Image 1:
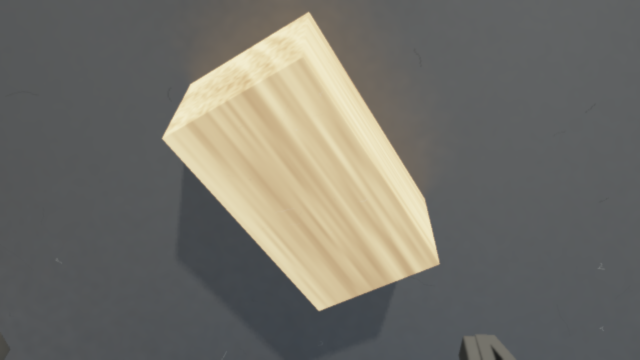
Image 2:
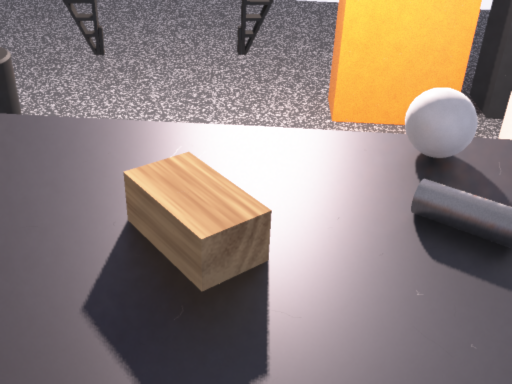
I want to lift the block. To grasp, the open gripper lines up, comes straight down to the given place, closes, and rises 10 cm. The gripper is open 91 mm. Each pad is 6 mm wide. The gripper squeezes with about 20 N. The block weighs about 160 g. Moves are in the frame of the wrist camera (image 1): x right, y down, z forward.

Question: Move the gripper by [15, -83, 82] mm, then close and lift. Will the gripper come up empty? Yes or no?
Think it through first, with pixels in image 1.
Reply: Open fingertips: [185, 38] and [438, 37]
Their height above the table: 17 mm
Way in: clear.
The fingers overlap it by 27 mm from their tips.
They meet a corner or a slope.
That's too steep for friction to hold.
Answer: Yes

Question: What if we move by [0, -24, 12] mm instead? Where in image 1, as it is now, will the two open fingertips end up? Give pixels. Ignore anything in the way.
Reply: [40, 215] and [447, 218]
